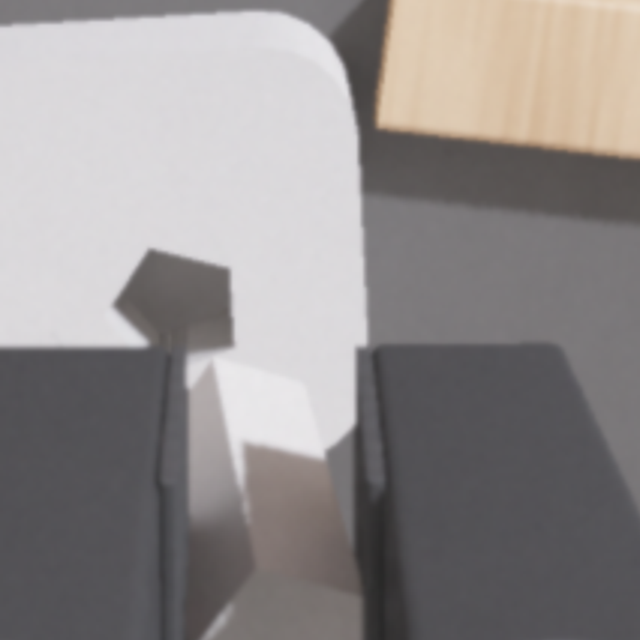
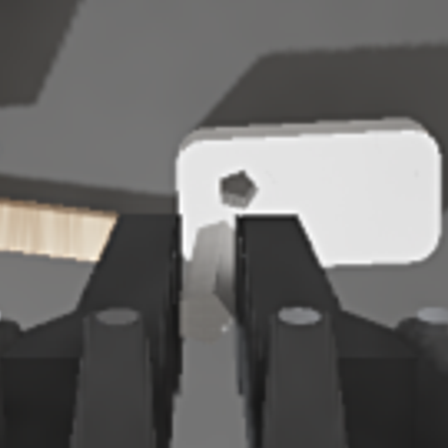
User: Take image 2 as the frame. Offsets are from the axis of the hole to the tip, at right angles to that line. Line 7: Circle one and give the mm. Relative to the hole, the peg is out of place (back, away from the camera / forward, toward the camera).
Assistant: Back, away from the camera, 1.4 mm
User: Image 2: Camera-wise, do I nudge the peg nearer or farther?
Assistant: nearer
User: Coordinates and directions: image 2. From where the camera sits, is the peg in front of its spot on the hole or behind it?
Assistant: behind
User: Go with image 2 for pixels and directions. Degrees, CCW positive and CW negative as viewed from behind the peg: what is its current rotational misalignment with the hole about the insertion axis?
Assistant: -3°
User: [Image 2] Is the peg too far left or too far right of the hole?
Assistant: left
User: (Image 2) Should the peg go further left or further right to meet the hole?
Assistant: right
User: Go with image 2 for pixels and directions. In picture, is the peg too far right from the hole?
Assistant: No
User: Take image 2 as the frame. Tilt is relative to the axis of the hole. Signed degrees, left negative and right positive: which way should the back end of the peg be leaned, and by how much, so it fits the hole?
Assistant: +3°
